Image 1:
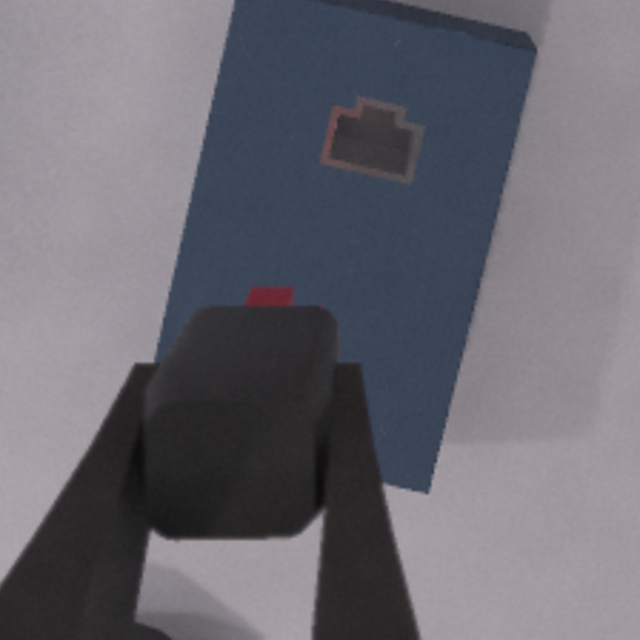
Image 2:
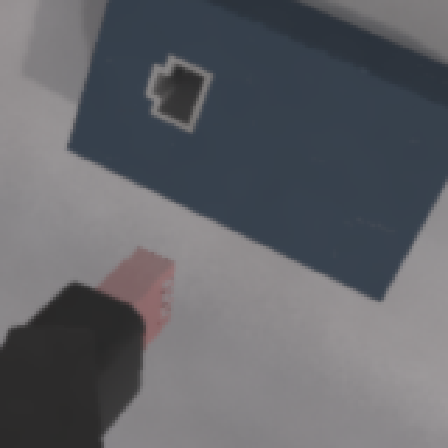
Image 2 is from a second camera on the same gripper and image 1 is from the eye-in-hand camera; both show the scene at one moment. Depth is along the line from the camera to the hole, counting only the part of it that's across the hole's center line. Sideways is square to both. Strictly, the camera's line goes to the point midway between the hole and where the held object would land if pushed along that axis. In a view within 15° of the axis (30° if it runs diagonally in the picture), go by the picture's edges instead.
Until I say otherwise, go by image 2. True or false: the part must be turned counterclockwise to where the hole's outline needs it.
False

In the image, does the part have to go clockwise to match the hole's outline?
Yes.

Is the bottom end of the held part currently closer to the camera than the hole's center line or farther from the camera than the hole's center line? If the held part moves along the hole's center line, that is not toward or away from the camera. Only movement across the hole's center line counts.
farther

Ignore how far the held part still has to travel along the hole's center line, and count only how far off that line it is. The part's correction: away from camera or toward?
Toward the camera.

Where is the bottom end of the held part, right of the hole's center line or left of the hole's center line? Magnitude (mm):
right, 15 mm

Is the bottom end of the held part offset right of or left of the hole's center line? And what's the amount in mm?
right, 15 mm

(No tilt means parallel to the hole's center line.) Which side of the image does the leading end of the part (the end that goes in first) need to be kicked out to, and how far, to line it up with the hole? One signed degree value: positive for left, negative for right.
8°

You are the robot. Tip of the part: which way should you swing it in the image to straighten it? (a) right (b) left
b

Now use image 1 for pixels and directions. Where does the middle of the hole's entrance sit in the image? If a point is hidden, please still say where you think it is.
(372, 144)

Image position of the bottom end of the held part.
(272, 332)

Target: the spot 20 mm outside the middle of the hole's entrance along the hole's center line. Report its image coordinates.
(367, 181)

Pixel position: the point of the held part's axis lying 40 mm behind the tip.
(236, 450)

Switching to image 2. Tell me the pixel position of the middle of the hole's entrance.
(181, 94)

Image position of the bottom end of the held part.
(154, 283)

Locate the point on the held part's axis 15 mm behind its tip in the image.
(104, 337)

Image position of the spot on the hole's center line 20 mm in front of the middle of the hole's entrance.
(141, 142)

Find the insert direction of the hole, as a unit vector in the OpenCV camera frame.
[0.35, -0.39, 0.85]

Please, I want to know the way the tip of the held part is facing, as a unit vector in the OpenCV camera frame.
[0.48, -0.32, 0.82]

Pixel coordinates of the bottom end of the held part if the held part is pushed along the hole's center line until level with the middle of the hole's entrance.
(234, 153)

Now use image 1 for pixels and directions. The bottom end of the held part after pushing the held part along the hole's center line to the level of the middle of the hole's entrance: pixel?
(304, 222)
